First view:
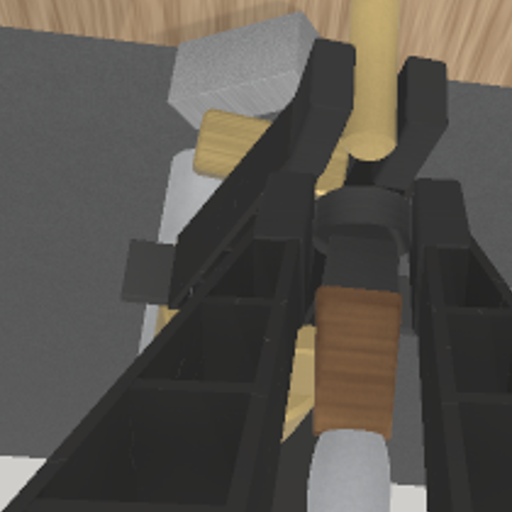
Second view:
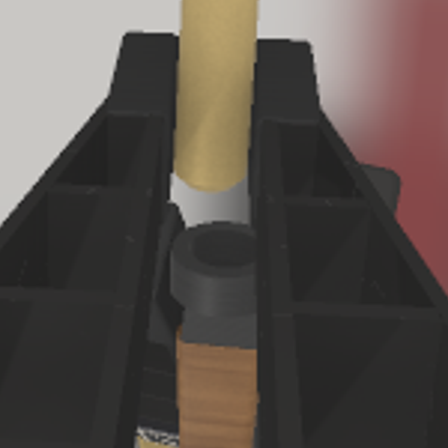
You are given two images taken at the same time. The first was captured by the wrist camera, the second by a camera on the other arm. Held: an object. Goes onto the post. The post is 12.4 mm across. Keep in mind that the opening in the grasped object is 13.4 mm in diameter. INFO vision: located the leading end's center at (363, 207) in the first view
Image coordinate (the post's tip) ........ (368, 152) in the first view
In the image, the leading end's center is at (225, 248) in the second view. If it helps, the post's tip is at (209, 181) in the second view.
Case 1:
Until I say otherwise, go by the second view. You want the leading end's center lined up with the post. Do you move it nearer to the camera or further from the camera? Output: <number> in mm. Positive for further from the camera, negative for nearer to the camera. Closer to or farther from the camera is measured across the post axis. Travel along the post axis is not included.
-13
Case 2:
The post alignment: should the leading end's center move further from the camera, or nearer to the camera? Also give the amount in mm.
nearer, 13 mm
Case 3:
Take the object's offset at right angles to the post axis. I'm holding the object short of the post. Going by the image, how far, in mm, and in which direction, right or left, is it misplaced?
4 mm, right
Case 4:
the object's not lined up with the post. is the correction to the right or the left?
to the left
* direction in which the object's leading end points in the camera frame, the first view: [0.04, -0.89, 0.46]
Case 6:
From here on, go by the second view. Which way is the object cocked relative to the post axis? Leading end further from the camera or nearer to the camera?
nearer
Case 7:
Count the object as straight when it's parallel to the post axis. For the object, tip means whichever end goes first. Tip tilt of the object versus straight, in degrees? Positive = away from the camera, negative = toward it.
-2°
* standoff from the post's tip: 20 mm
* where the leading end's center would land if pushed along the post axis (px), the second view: (232, 150)
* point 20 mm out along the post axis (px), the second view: (203, 284)
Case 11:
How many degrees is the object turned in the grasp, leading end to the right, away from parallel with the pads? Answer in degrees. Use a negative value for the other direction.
0
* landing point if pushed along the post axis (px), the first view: (367, 123)
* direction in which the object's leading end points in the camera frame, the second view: [0.04, -0.94, -0.34]
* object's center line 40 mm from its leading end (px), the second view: (216, 423)
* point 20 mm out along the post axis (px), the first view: (365, 232)
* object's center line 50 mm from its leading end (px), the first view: (351, 453)
